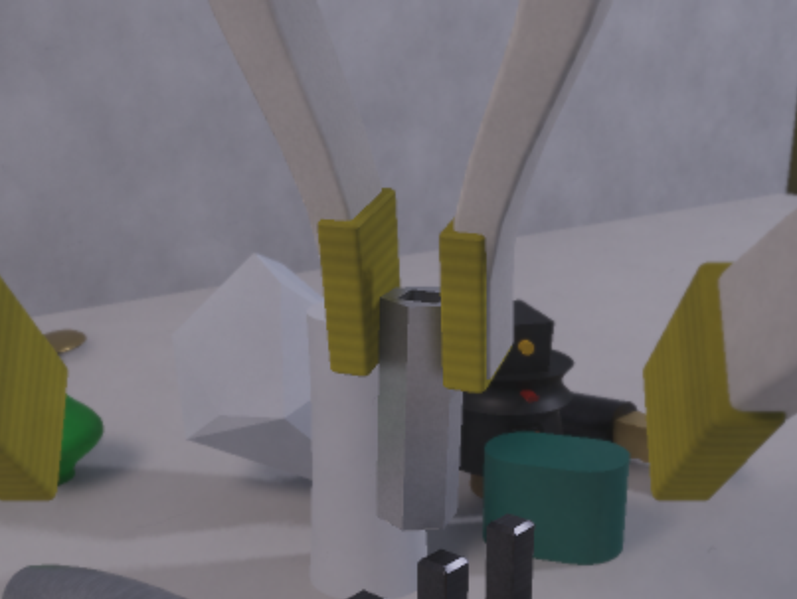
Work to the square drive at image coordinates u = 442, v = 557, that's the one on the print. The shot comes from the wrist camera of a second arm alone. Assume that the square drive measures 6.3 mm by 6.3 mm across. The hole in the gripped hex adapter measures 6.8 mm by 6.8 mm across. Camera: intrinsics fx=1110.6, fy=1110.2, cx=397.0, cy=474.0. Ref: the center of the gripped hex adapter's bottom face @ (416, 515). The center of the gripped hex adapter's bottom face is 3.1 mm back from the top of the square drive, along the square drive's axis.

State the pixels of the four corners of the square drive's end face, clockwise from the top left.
(420, 558), (440, 547), (465, 556), (445, 567)
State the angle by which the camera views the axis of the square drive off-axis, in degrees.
64
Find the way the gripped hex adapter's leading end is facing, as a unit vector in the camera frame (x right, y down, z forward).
[-0.02, 0.92, 0.40]
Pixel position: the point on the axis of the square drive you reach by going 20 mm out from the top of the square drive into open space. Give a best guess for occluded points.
(443, 444)
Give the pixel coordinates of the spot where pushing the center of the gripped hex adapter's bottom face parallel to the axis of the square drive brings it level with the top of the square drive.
(417, 531)
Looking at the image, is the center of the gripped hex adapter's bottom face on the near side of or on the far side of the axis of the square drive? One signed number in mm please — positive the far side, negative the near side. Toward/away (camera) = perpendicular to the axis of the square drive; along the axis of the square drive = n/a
10
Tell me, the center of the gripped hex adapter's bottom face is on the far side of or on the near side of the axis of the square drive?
Far side
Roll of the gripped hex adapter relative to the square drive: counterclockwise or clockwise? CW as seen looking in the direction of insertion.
Counterclockwise
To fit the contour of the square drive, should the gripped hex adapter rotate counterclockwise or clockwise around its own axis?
Clockwise
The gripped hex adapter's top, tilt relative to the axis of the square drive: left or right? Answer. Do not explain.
Right
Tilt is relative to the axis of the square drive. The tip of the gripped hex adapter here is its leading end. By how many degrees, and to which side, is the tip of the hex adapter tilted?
2° to the left
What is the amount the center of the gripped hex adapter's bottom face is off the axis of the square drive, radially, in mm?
11
